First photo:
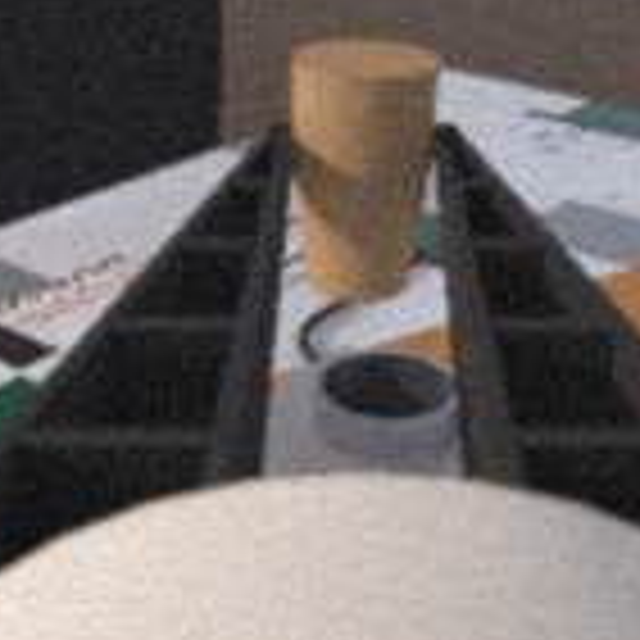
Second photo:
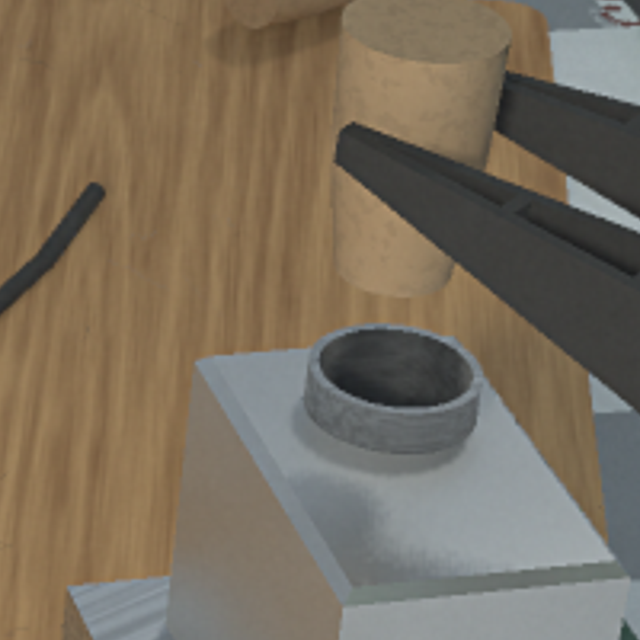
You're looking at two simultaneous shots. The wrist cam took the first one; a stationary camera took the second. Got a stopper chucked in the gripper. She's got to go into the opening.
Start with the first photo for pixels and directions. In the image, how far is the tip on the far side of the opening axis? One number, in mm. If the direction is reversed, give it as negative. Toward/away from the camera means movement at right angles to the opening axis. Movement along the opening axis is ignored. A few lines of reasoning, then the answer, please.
The first photo: tip at (357, 280), opening at (387, 384)
The second photo: tip at (392, 267), opening at (395, 367)
Let g be the gap along the axis, d the offset away from the first photo's camera, and s the offset to the right in the first photo
s ≈ -5.7 mm
In the first photo it looks 15.9 mm out along the axis: 0.87 g + 0.49 d + 0.01 s = 15.9
In the second photo it looks -2.4 mm across the axis (right is positive): -0.85 d + 0.53 s = -2.4
Solving: g = 18.8 mm, d = -0.7 mm
=> -0.7

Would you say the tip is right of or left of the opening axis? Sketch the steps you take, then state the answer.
Tip at (357, 280), opening at (387, 384)
Gap along the axis ≈ 18.7 mm
Pushed straight in, it lands at (352, 385)
Its miss has a component of 34.7 px left
Scale that way ≈ 6.09 px/mm
Offset = 34.7 / 6.09 = 5.7 mm
=> Left
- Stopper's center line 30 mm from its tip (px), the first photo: (364, 100)
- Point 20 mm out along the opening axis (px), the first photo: (393, 273)
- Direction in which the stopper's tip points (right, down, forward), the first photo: [-0.04, 0.95, 0.31]
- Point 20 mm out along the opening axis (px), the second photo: (413, 243)
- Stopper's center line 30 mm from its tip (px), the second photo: (420, 71)
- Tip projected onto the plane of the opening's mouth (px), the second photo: (375, 384)
